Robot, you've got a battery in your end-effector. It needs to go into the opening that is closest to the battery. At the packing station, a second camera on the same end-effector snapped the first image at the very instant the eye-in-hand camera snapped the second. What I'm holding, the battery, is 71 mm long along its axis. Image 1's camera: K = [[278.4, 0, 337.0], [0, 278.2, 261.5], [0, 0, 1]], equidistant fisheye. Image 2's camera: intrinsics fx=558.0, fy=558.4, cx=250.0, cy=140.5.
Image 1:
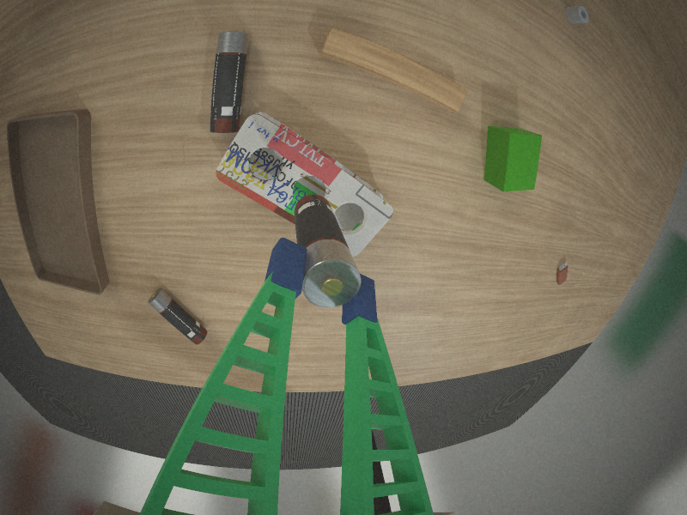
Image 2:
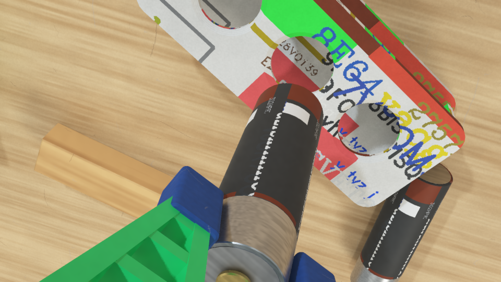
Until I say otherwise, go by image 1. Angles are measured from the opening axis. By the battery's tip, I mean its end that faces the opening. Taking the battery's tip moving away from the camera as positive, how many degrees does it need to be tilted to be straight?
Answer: -2°
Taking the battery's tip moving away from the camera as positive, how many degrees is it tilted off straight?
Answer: 2°
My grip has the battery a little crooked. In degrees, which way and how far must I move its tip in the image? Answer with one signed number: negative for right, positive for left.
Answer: -2°
